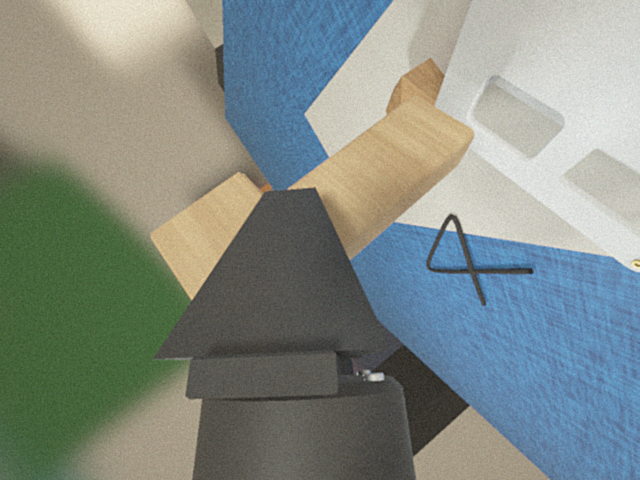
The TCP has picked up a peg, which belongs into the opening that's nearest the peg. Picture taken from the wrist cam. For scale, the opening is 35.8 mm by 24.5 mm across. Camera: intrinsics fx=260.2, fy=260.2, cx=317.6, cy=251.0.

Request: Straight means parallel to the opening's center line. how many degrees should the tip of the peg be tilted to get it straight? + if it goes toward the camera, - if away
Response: +5.0°

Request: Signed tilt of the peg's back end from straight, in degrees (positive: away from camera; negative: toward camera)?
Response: -5.0°

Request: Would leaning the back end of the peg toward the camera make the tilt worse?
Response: Yes

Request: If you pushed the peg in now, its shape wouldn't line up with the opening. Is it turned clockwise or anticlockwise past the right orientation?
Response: It's turned anticlockwise past it.

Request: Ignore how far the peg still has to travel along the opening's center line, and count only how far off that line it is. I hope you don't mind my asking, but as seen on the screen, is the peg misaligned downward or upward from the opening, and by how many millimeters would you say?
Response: Upward, 15.2 mm

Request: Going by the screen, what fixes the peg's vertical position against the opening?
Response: Bring it lower

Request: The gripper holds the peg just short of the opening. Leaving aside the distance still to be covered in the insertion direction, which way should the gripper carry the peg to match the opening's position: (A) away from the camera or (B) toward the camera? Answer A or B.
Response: B
